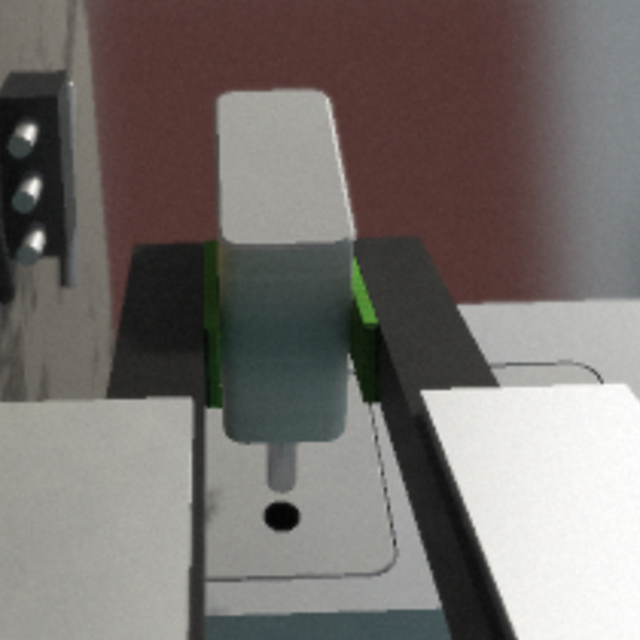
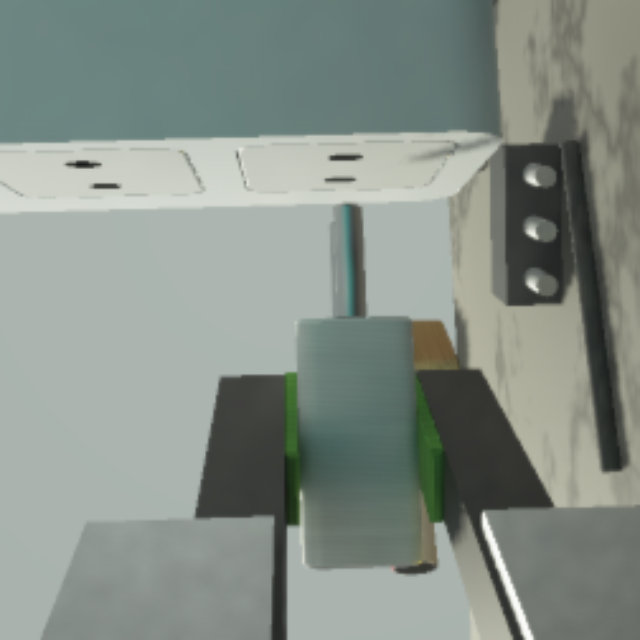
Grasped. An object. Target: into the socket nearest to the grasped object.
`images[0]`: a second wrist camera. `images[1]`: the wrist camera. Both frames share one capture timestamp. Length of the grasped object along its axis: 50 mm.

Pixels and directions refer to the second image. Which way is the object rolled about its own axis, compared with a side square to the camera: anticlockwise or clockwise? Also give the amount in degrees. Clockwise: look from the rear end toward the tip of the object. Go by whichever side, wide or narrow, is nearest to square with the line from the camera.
clockwise, 3°

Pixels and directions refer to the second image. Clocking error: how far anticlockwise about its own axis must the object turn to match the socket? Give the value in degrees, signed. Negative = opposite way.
0

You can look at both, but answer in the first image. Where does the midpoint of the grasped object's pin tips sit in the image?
(277, 432)

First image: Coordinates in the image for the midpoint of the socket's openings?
(277, 464)

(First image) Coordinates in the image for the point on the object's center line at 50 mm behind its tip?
(278, 160)

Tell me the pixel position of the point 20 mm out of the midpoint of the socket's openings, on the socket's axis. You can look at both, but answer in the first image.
(278, 369)

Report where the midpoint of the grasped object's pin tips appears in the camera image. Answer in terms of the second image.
(344, 213)

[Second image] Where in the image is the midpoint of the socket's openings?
(342, 169)

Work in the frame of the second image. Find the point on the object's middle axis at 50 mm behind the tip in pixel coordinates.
(356, 545)

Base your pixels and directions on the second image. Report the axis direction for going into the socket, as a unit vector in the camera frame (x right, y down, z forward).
[-0.03, -0.99, 0.16]

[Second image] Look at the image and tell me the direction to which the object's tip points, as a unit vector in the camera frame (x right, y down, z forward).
[-0.03, -0.99, 0.16]

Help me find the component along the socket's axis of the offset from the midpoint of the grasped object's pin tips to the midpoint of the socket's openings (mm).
7 mm

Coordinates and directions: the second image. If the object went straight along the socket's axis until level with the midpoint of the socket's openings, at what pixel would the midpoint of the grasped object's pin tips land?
(343, 169)

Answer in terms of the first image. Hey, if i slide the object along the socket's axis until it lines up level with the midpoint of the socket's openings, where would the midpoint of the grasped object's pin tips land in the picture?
(277, 464)
